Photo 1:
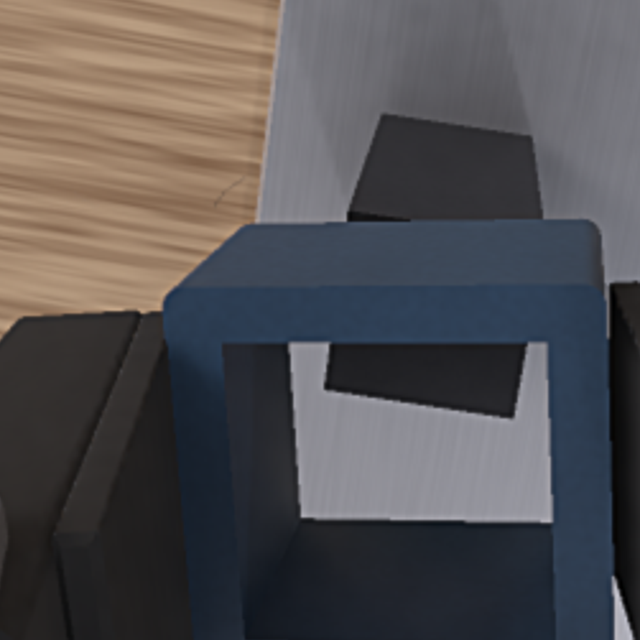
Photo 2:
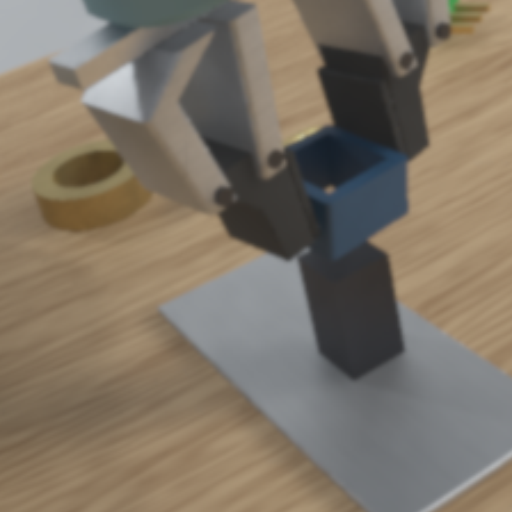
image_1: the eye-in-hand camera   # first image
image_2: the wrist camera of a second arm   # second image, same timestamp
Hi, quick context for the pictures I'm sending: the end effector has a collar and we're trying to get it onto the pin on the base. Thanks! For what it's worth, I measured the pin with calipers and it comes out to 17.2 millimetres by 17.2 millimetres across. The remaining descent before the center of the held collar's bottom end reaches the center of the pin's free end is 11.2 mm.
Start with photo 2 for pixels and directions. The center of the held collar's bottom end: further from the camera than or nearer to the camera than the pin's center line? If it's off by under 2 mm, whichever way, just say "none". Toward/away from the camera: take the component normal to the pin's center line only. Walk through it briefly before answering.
Photo 2: leading end at (331, 217), pin at (342, 255)
Photo 1: leading end at (422, 396), pin at (432, 317)
Let g be the gap along the axis, d the offset away from photo 2's camera, and s the offset to the right in photo 2
s ≈ -0.7 mm
In photo 2 it looks 10.1 mm out along the axis: 0.83 g + 0.55 d = 10.1
In photo 1 it looks -0.1 mm across the axis (right is positive): -0.51 d - 0.86 s = -0.1
Solving: g = 11.3 mm, d = 1.4 mm
Answer: none
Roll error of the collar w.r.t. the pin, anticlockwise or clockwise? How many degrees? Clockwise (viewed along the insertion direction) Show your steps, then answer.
Across its leading end, its midline runs from (291, 241) to (369, 194)
Matched to the pin, that would run from (283, 236) to (377, 198)
So it's rolled about 11° anticlockwise
Answer: 11 degrees anticlockwise
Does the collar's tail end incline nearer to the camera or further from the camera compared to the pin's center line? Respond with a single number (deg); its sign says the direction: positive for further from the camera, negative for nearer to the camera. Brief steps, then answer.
Leading end at (331, 217)
10 mm back along its center line: (329, 183)
If it were straight, that would be at (324, 183)
The difference has a component of 0.6 px nearer to the camera
At about 1.98 px/mm, that's 0.6 / 1.98 = 0.3 mm
Its tail end leans asin(0.3 / 10) = 2° that way, so its leading end points further from the camera
Answer: -2
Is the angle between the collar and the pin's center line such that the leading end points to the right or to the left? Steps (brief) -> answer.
Leading end at (331, 217)
10 mm back along its center line: (329, 183)
If it were straight, that would be at (324, 183)
The difference has a component of 4.7 px to the right
At about 4.05 px/mm, that's 4.7 / 4.05 = 1.2 mm
Its tail end leans asin(1.2 / 10) = 7° that way, so its leading end points to the left
Answer: Left
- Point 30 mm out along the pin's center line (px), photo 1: (410, 521)
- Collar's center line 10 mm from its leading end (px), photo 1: (403, 453)
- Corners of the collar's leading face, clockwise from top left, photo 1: (233, 222), (600, 217), (609, 567), (259, 560)
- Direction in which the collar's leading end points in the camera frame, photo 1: [0.12, -0.16, 0.98]
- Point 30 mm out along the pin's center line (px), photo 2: (322, 154)
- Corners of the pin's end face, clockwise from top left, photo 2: (296, 257), (350, 229), (388, 253), (333, 283)
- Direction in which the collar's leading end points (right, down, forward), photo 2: [0.07, 0.91, 0.41]
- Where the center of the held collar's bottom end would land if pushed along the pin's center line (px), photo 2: (338, 253)
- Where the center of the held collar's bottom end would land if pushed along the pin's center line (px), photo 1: (429, 333)
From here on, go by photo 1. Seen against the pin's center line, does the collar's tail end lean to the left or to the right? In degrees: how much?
5 degrees left
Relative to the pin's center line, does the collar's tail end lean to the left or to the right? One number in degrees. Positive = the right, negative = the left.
-5
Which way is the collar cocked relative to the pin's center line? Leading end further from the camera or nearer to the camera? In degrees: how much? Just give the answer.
5 degrees further
